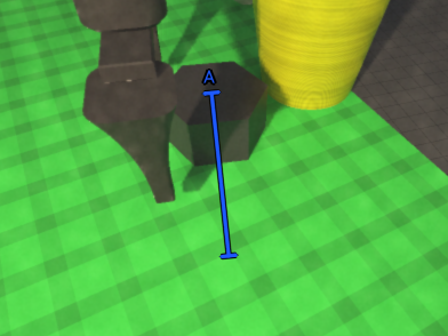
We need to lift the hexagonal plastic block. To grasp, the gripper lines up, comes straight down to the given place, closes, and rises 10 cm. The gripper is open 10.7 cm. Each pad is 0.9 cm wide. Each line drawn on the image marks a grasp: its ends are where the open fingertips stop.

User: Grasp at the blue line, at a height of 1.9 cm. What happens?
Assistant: A finger hits the hexagonal plastic block on the way in.
